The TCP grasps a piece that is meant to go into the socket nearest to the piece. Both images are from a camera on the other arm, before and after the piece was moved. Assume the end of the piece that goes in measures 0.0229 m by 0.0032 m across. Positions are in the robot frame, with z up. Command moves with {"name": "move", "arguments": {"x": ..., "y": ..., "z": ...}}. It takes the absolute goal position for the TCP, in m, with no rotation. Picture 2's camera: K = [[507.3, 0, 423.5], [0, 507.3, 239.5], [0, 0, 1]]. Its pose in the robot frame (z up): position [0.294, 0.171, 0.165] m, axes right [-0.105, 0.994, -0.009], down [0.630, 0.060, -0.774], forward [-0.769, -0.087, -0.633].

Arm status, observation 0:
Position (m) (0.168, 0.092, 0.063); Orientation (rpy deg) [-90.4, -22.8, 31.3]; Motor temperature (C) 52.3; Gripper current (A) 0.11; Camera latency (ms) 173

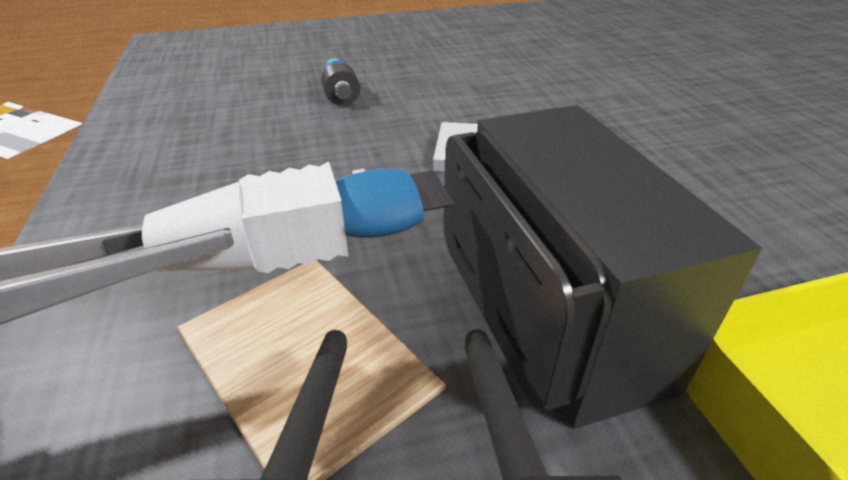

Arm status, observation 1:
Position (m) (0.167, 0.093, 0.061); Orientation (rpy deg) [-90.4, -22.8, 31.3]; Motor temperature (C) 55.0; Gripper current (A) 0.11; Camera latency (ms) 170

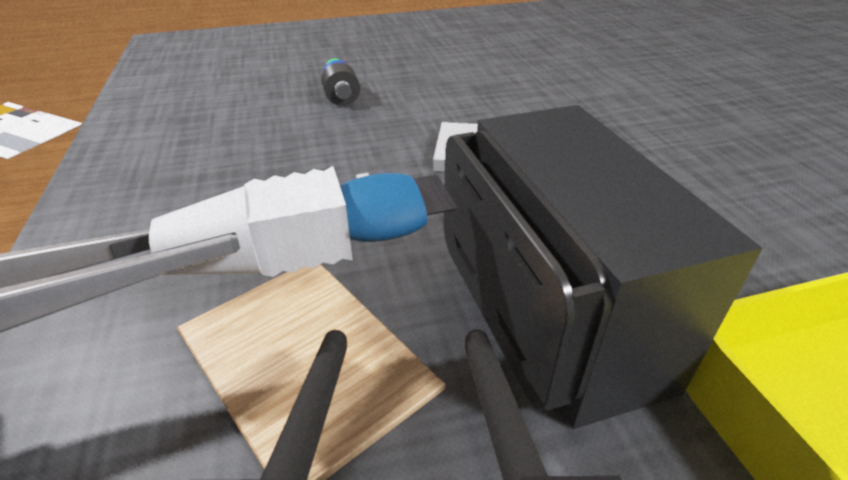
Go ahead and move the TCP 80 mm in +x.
{"name": "move", "arguments": {"x": 0.247, "y": 0.093, "z": 0.061}}

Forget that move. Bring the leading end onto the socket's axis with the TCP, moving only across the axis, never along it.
{"name": "move", "arguments": {"x": 0.164, "y": 0.092, "z": 0.061}}
